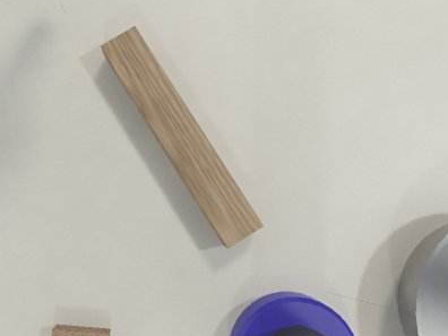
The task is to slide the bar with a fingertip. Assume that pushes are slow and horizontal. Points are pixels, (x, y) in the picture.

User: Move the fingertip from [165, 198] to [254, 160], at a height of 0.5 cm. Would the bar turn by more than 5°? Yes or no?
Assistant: Yes
